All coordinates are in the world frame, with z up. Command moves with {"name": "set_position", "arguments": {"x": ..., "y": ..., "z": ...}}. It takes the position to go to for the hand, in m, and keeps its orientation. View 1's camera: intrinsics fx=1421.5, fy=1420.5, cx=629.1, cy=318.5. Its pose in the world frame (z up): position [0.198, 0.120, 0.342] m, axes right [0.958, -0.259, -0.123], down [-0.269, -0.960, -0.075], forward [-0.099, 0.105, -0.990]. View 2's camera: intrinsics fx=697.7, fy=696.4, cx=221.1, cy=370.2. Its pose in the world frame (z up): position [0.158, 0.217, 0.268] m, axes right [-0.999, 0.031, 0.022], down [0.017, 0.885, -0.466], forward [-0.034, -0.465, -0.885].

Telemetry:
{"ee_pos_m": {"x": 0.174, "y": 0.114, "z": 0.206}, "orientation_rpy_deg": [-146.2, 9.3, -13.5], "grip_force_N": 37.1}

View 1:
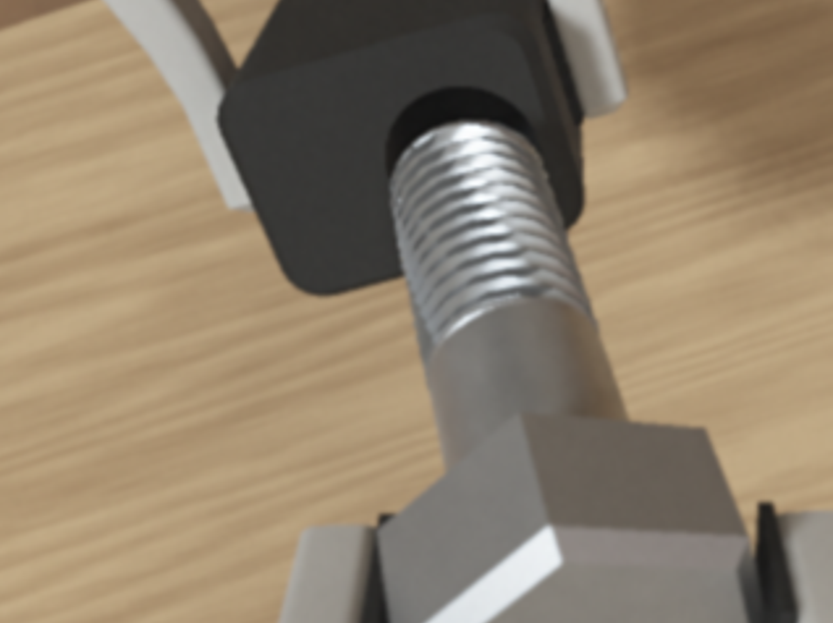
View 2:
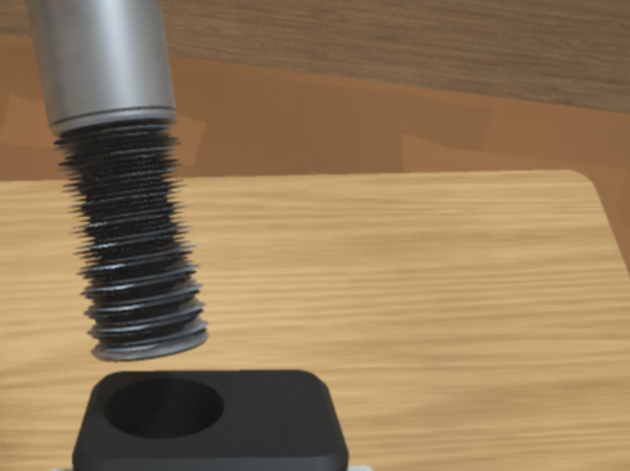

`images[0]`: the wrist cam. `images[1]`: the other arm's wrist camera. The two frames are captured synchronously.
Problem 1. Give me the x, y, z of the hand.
{"x": 0.174, "y": 0.114, "z": 0.206}
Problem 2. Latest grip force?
37.1 N
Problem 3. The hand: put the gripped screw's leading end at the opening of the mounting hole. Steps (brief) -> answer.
Now at {"x": 0.174, "y": 0.114, "z": 0.206}
Move by {"x": -0.002, "y": 0.006, "z": -0.011}
x: 0.174 - 0.002 = 0.172
y: 0.114 + 0.006 = 0.120
z: 0.206 - 0.011 = 0.195
=> {"name": "set_position", "arguments": {"x": 0.172, "y": 0.120, "z": 0.195}}
